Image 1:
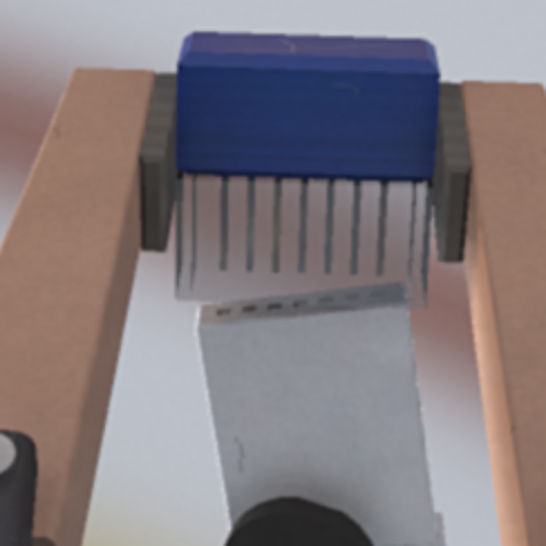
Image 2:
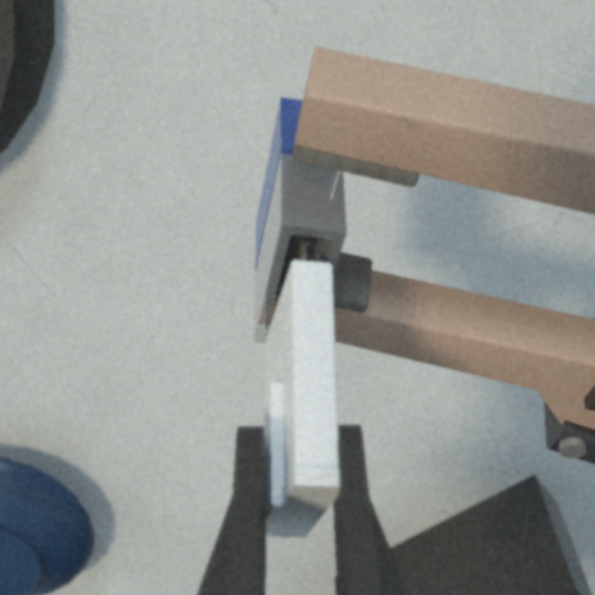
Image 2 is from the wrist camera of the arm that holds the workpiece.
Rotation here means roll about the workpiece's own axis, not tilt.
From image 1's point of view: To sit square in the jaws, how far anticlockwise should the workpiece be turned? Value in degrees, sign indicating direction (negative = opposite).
-11
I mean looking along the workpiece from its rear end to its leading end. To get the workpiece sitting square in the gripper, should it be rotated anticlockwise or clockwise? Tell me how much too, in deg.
anticlockwise, 11°
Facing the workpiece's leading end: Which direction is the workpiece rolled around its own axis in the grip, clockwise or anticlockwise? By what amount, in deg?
anticlockwise, 11°
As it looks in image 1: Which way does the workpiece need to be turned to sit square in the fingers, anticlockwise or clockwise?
clockwise
